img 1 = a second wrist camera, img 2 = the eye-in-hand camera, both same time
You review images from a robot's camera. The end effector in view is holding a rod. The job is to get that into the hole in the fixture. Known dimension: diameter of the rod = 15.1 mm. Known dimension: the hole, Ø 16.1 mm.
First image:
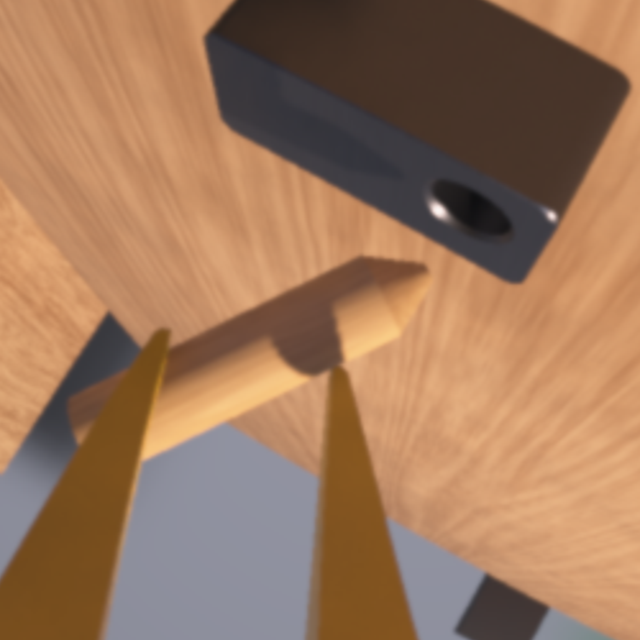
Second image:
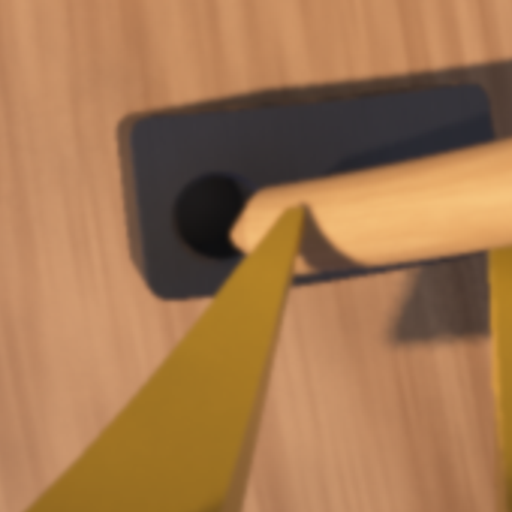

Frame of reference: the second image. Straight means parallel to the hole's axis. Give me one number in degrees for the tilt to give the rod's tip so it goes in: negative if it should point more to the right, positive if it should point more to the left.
-32°
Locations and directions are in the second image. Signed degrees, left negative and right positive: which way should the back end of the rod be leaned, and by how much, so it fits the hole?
-32°
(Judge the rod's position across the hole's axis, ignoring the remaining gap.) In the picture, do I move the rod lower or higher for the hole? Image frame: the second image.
Move it higher in the picture.
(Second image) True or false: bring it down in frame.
False
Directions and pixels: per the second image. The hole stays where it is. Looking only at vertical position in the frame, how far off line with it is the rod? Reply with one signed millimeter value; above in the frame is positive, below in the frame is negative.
-1.3 mm
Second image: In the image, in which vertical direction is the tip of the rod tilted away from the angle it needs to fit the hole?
Down
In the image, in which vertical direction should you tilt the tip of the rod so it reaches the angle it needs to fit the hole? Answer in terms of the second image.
Up
